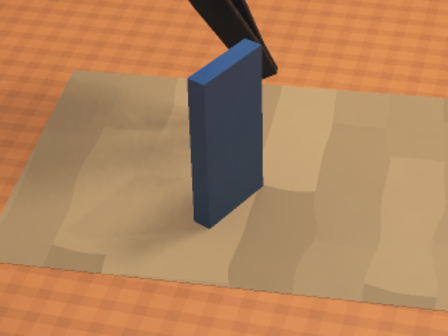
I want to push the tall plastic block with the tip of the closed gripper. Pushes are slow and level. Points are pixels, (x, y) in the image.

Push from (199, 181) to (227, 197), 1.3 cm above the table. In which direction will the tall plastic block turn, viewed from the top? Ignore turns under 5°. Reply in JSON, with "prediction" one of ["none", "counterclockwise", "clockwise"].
{"prediction": "counterclockwise"}
